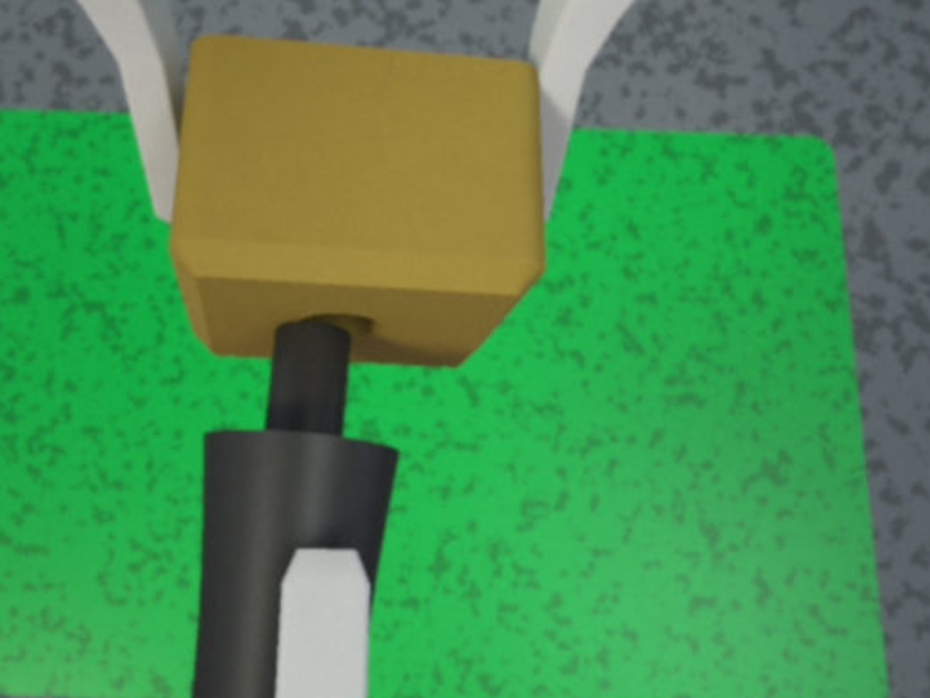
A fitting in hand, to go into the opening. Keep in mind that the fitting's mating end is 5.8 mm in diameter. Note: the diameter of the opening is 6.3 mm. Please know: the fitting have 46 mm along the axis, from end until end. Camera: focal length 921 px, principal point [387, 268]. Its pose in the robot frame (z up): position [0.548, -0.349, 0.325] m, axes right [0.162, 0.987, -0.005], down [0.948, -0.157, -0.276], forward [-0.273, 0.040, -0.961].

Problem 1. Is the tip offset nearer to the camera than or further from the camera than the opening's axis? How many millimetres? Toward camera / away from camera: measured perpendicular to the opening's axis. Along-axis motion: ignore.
1 mm further
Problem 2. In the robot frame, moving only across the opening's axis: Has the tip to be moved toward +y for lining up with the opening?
Yes
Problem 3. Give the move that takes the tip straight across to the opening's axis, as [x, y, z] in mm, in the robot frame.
[0.3, 2.0, 0.5]
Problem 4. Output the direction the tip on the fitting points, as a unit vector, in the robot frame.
[-0.97, 0.23, -0.03]
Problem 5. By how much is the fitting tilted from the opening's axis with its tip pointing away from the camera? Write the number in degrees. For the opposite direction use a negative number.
-2.0
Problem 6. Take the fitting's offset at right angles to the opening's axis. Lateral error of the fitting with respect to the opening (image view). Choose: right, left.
Left
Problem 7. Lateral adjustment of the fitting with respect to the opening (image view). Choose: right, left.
Right
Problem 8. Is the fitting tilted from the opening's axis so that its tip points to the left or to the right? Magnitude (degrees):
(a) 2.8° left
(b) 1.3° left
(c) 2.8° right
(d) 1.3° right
c
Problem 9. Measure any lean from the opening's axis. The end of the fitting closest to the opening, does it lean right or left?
It leans right.
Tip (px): [313, 330]
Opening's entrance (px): [340, 325]
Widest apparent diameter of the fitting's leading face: 77 px
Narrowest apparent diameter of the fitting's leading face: 18 px
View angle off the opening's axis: 74.2°
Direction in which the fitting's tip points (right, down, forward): [0.07, -0.95, 0.30]
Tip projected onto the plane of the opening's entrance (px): [314, 326]
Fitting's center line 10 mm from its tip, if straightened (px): [306, 464]
